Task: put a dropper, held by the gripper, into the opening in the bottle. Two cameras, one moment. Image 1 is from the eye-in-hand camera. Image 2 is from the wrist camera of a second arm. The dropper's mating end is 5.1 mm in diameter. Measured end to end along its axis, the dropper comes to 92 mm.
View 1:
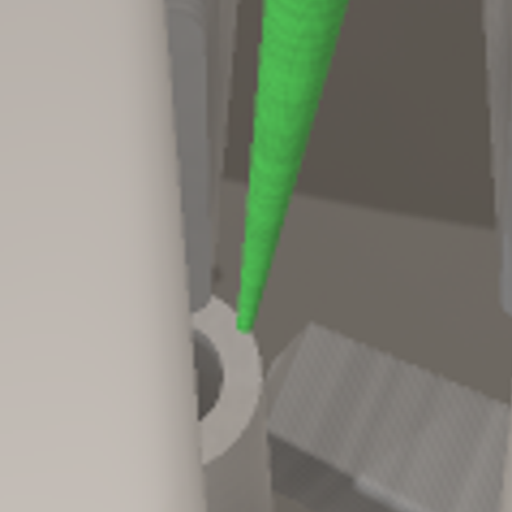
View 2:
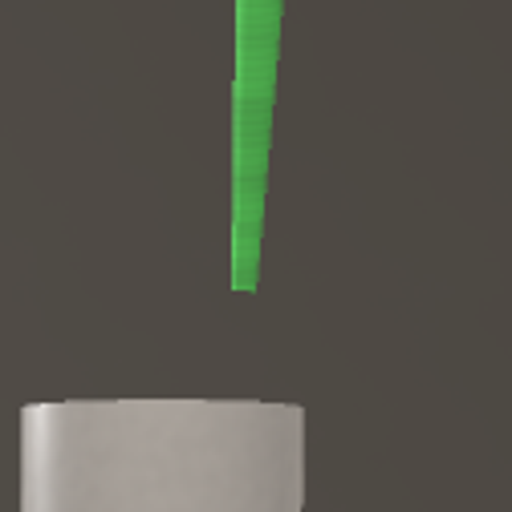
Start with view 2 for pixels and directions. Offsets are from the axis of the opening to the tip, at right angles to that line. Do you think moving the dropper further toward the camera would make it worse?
Yes
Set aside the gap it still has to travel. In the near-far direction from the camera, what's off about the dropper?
It's too near the camera.
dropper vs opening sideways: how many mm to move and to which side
3 mm, left
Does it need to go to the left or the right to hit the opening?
left
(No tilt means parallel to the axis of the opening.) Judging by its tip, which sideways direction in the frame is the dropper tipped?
Left
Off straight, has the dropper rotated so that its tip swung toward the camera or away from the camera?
Away from the camera
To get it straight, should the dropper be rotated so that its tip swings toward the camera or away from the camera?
Toward the camera
